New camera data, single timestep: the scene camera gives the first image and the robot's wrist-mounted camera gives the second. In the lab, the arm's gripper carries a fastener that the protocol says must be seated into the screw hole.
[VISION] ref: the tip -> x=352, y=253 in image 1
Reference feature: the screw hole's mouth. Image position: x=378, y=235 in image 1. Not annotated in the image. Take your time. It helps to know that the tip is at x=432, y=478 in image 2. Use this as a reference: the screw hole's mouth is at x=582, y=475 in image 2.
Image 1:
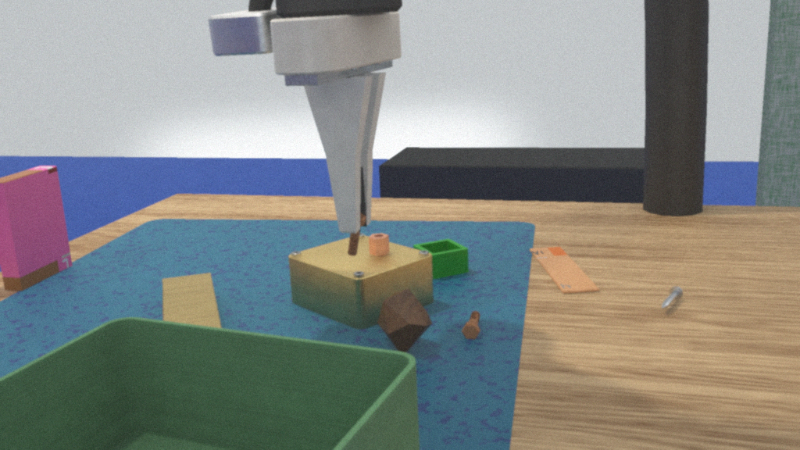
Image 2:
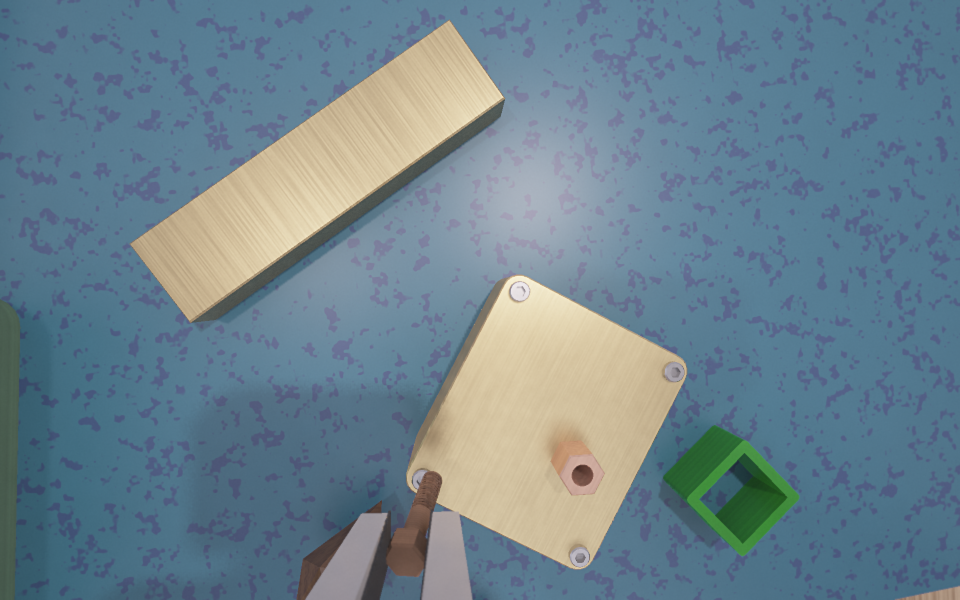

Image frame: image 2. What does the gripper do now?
Tilt the fastener's tail end 14.5° right and 12.4° toward the camera, pivoting on its tip. Shift the fastener 42 mm right and 13 mm away from the camera. Then slide it straight in.
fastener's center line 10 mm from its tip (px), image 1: x=354, y=240
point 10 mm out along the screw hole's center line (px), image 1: x=377, y=221
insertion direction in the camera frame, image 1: [0.05, 0.96, 0.26]
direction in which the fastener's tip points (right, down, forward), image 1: [-0.14, 0.85, 0.51]
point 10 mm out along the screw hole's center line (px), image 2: x=593, y=491
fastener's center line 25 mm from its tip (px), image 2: x=407, y=552
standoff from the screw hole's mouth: 1 mm
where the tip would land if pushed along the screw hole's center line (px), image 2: x=433, y=477
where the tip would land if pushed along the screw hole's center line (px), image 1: x=352, y=255

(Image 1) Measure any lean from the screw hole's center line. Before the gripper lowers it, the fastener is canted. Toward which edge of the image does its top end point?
Right

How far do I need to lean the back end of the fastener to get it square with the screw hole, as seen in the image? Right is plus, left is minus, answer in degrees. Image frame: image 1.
-10.0°
